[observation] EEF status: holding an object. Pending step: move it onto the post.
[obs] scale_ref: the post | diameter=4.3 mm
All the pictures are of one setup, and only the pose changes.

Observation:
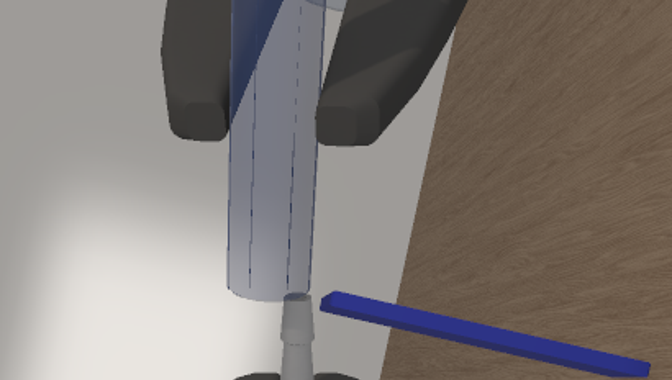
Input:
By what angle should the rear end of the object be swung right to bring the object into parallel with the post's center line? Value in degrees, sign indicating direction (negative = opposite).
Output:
-2
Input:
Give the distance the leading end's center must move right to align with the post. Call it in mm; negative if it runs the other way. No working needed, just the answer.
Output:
3.6

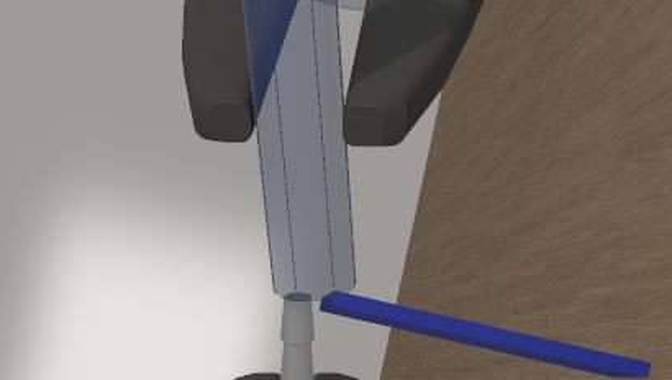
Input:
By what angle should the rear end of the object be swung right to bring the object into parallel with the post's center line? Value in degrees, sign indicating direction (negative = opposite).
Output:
5
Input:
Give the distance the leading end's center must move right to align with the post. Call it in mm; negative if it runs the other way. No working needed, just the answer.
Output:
-2.1

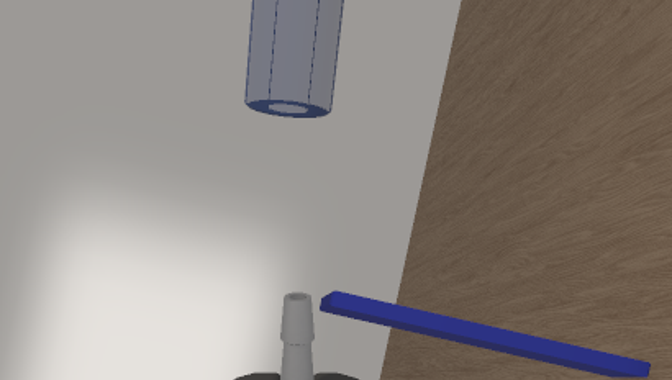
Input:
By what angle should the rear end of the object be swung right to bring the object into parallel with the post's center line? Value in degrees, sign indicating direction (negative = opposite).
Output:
-5
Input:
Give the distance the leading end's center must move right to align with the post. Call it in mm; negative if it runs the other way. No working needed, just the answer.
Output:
1.3

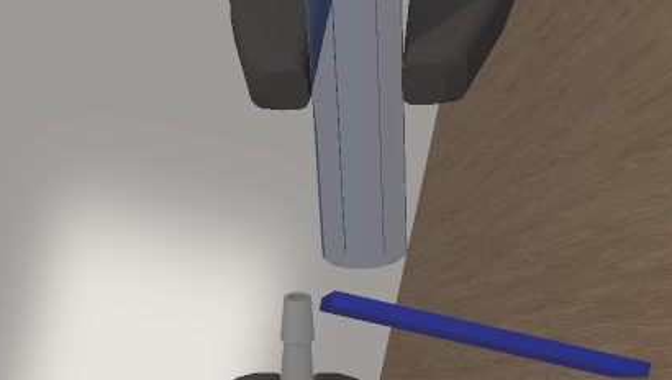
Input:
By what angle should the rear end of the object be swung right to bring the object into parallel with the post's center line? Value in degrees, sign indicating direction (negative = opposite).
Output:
4
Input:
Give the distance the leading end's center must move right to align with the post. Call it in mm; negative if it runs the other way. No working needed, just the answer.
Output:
-8.0
